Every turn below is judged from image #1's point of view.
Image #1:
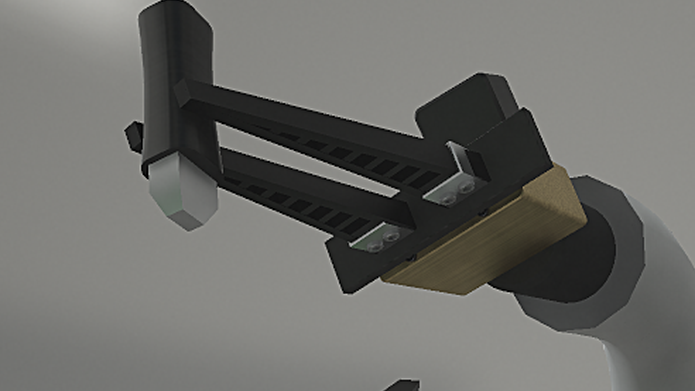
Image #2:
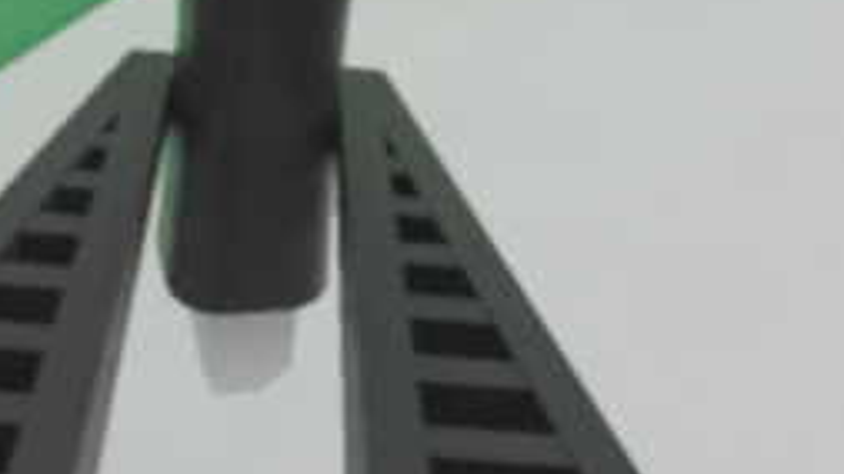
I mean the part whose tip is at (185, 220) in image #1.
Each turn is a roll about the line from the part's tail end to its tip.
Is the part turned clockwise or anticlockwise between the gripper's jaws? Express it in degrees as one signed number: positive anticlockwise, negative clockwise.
-13
